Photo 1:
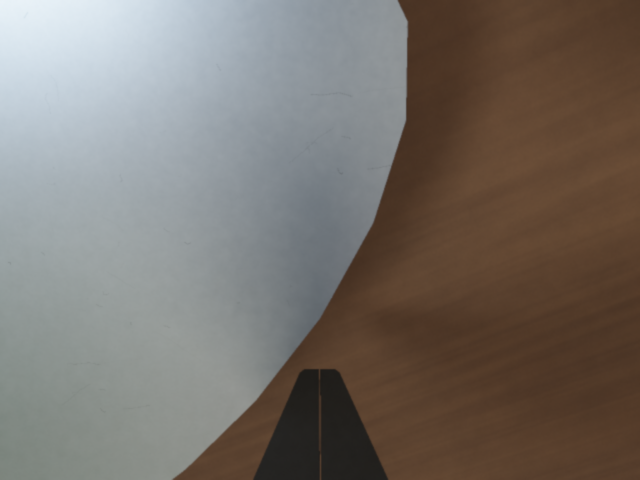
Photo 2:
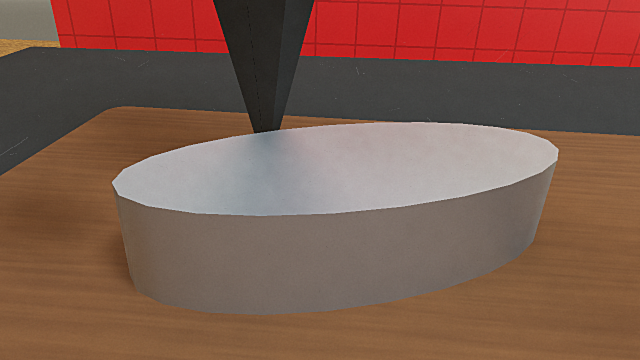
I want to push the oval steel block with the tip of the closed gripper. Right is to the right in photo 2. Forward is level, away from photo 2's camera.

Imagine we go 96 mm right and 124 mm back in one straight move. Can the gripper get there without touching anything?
No
